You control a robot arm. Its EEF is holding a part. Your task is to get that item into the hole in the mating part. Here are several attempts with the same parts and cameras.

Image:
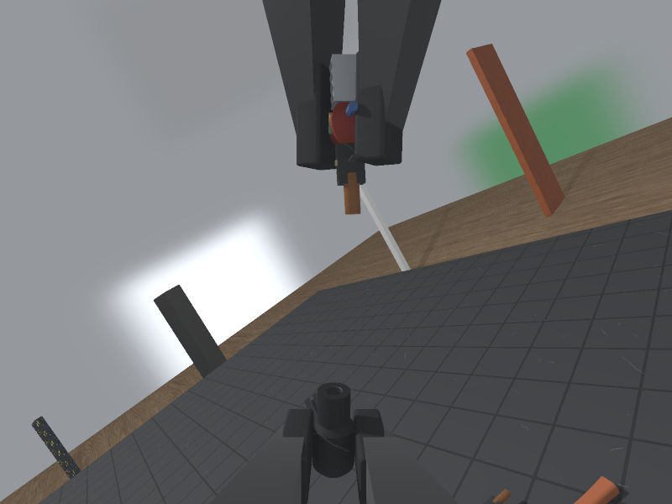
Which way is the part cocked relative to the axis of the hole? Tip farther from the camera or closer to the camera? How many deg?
2.2° closer
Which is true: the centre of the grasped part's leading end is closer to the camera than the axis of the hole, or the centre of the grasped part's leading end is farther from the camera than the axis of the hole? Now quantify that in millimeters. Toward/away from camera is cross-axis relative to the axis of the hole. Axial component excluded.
3.5 mm closer
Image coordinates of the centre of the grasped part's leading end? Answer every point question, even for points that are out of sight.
(352, 214)

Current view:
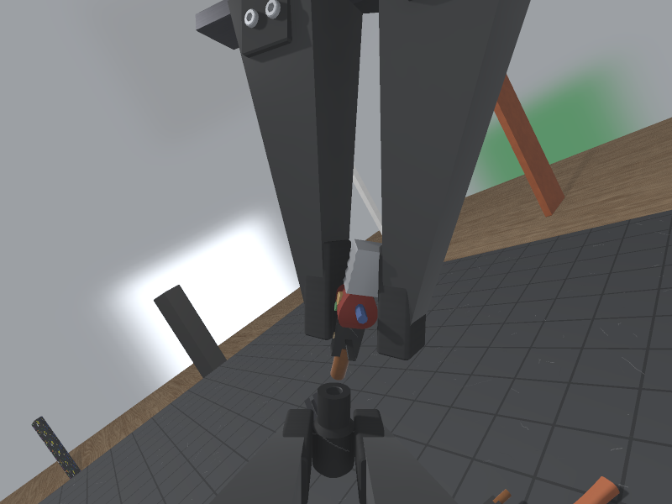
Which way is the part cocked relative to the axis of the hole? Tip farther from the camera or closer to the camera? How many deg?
17.8° farther
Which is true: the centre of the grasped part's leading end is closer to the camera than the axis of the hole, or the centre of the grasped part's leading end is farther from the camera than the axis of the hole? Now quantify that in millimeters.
2.6 mm closer
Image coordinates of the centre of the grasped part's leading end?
(337, 374)

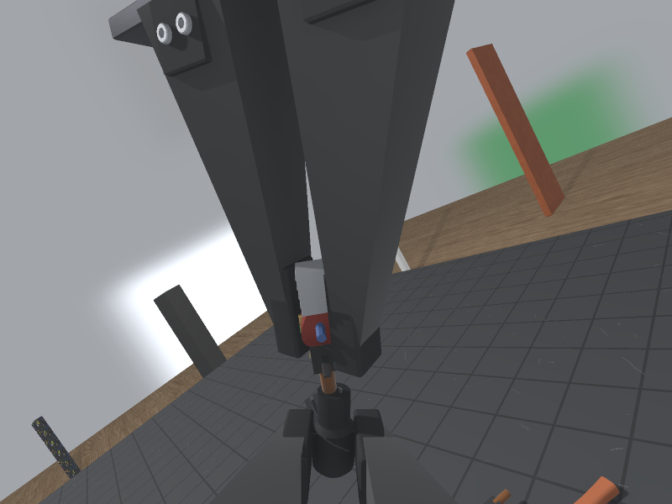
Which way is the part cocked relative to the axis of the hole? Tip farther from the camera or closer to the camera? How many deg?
19.7° farther
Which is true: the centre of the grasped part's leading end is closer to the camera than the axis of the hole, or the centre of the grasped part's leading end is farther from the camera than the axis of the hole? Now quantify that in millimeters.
0.5 mm closer
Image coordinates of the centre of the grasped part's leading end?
(329, 388)

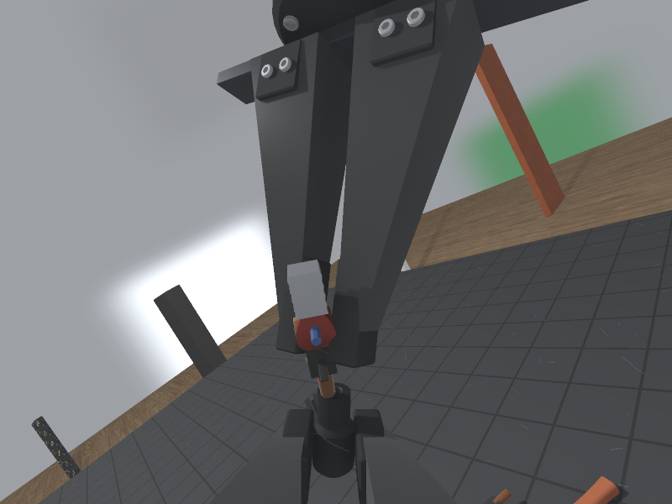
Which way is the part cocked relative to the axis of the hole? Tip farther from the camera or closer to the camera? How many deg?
19.6° farther
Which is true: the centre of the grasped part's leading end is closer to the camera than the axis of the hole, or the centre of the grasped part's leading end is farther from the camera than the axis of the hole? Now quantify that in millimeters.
2.9 mm closer
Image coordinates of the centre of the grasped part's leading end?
(328, 392)

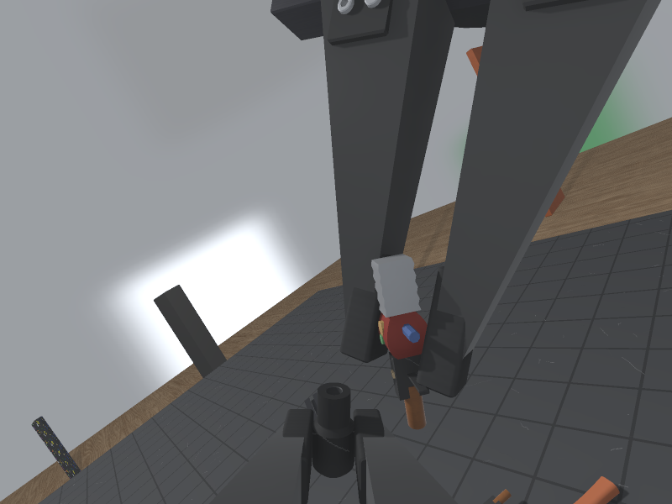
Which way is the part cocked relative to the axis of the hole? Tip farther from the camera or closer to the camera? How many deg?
4.3° farther
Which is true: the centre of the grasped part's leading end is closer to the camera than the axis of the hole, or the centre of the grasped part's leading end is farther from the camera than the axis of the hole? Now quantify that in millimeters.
17.6 mm closer
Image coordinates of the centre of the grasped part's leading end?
(417, 423)
